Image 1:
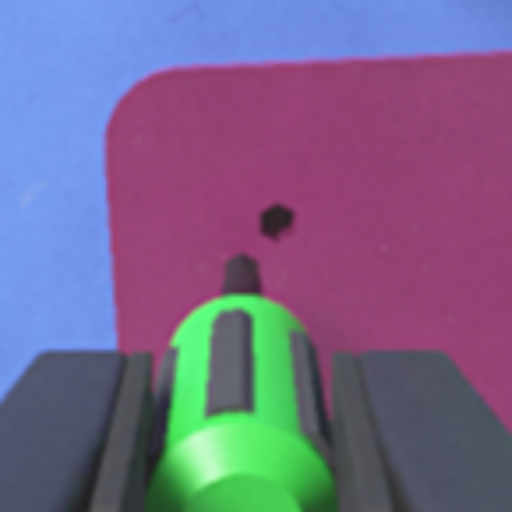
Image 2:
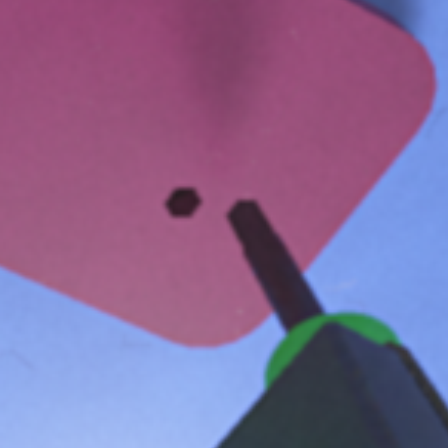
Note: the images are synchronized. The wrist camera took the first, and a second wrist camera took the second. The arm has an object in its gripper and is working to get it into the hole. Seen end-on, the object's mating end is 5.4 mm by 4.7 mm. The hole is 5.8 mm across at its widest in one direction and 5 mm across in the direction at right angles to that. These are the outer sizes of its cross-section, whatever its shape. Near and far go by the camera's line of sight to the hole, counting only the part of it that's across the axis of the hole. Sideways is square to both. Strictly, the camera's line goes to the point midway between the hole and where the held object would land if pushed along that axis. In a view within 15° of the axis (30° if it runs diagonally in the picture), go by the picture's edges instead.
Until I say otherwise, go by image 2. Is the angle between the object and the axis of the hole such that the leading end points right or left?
left

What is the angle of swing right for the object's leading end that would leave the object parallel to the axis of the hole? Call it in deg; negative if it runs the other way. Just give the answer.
2

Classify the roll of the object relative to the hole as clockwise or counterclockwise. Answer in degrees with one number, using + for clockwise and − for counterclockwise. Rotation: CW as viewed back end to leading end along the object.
3
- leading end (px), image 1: (242, 271)
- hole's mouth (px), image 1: (277, 222)
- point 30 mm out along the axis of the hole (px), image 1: (282, 268)
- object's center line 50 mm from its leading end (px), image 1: (242, 398)
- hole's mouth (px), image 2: (183, 202)
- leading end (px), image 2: (243, 214)
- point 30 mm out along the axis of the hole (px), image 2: (227, 312)
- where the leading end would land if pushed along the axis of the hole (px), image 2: (231, 189)
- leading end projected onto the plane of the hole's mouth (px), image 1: (242, 259)
